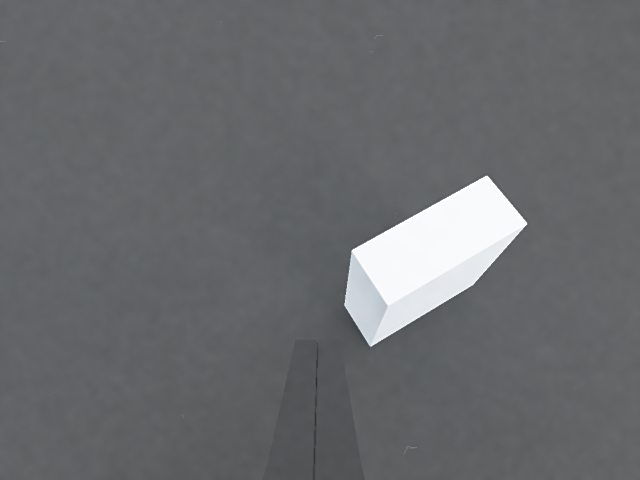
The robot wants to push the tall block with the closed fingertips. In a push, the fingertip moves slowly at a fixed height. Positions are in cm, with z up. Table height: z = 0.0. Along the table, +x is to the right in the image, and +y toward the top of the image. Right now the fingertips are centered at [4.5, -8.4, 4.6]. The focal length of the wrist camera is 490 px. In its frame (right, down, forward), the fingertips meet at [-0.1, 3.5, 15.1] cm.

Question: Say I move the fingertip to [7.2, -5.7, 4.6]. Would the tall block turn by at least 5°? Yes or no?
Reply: No

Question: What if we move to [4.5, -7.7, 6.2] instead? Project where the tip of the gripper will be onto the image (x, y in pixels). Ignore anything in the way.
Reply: [317, 319]

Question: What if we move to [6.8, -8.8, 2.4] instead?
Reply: [386, 377]

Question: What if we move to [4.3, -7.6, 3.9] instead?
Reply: [313, 335]

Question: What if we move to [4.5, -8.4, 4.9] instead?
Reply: [319, 352]

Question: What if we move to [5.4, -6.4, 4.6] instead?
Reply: [347, 294]

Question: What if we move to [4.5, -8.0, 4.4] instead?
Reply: [317, 343]

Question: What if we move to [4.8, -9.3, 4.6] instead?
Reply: [327, 385]

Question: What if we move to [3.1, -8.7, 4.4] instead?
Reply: [272, 367]
